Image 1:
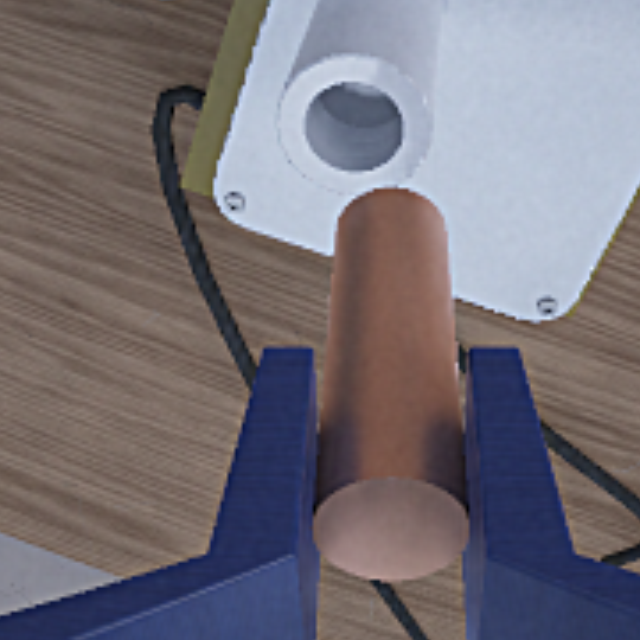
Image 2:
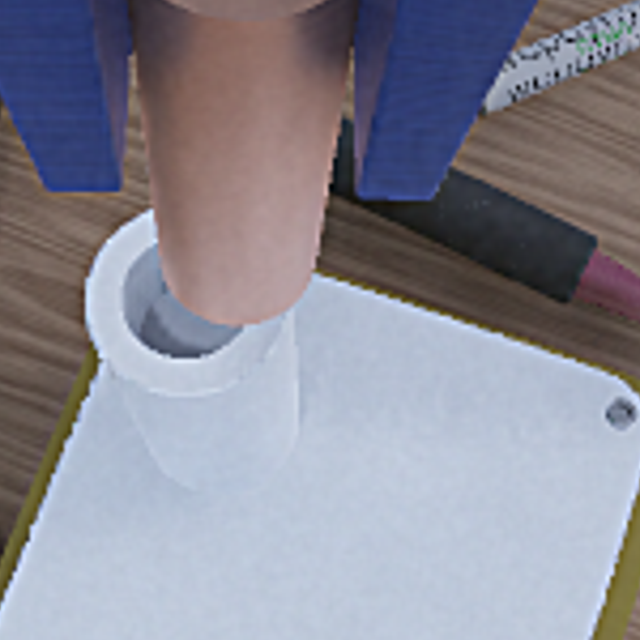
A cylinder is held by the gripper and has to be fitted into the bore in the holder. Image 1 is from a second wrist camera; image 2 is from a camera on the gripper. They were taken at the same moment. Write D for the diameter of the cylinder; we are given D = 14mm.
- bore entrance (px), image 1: (353, 128)
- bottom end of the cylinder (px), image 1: (391, 235)
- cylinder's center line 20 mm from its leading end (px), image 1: (391, 334)
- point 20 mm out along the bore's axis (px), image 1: (337, 200)
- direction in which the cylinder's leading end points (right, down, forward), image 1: [0.00, -0.52, 0.85]
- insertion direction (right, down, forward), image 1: [0.07, -0.52, 0.85]
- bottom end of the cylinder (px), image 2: (237, 252)
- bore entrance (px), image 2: (187, 295)
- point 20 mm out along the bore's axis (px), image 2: (165, 218)
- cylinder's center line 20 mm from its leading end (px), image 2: (240, 149)
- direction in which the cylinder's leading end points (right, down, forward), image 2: [0.01, 0.26, 0.97]
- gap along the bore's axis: 21.4 mm
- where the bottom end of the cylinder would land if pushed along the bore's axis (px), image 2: (250, 331)
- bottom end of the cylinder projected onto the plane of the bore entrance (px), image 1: (401, 154)
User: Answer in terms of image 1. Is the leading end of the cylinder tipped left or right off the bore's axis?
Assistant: left
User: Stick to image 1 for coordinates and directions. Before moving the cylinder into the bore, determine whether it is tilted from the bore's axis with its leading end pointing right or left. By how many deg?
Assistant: 4° left
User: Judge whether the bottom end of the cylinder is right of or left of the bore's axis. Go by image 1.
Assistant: right
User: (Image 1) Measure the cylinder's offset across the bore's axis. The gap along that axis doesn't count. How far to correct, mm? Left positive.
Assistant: 7.4 mm
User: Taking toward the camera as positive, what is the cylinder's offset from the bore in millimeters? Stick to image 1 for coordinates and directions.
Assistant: -2.9 mm
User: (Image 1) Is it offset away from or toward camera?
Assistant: Away
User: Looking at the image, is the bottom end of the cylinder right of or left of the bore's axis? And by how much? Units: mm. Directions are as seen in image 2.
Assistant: 5.7 mm right
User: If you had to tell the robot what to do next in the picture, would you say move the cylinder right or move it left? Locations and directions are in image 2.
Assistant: I'd say move it left.
